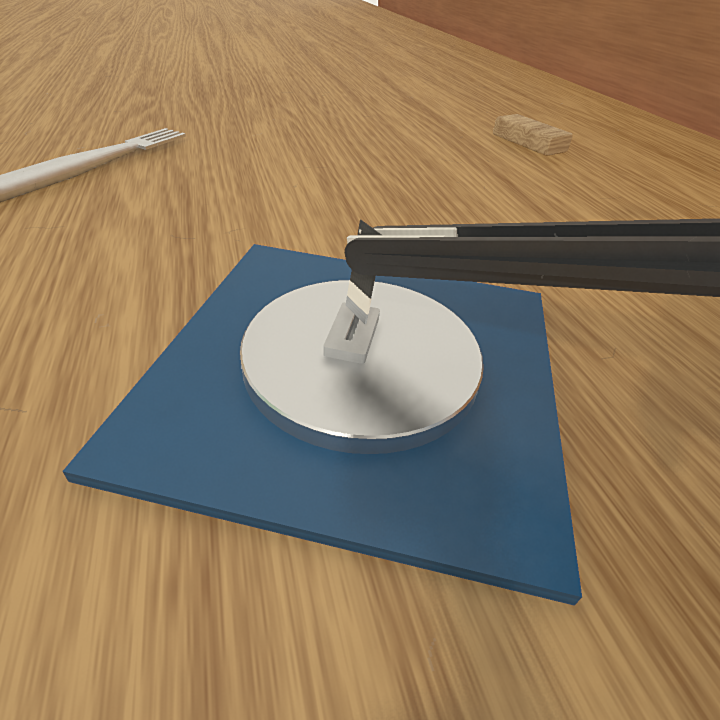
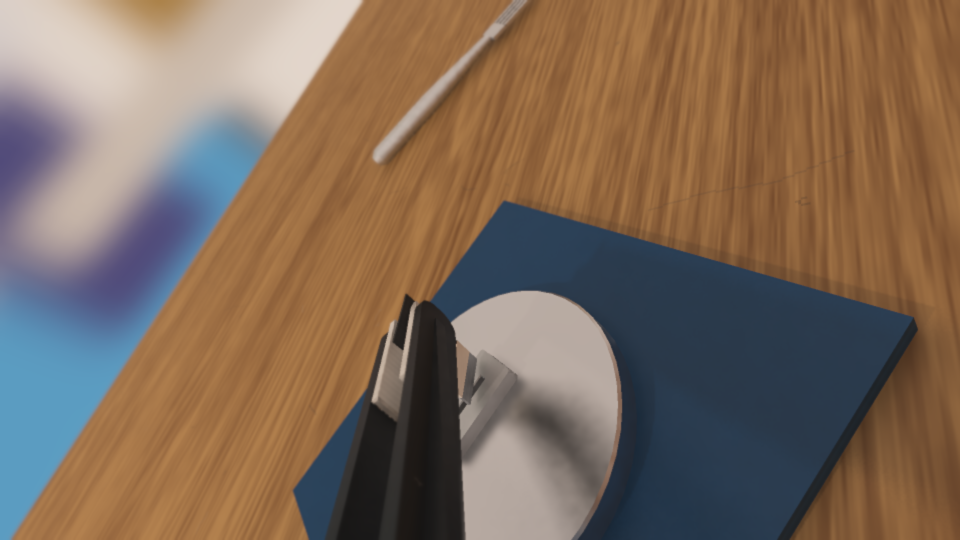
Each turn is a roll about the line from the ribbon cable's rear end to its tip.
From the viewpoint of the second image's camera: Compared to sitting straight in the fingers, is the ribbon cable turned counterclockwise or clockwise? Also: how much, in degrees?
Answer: Clockwise, 27.3°
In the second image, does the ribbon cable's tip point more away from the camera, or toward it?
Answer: Away
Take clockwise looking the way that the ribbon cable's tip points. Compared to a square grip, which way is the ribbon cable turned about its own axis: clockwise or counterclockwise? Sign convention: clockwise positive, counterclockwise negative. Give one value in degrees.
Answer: 27.3
